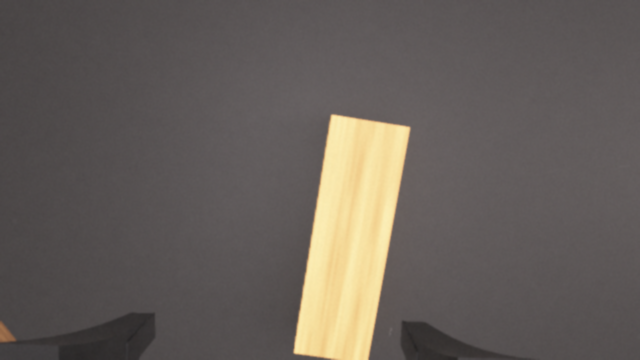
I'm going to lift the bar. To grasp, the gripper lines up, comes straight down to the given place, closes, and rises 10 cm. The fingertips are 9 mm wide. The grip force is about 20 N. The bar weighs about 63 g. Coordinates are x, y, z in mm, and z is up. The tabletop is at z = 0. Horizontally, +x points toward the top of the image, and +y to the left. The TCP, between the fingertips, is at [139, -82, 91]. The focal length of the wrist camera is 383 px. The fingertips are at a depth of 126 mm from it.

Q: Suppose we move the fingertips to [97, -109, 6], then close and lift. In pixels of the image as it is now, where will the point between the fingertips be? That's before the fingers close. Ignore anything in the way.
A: [341, 323]

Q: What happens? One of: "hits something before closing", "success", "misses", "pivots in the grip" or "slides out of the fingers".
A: success

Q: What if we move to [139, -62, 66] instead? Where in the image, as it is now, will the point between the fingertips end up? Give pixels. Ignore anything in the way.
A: [233, 297]

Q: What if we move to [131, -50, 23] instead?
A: [229, 276]
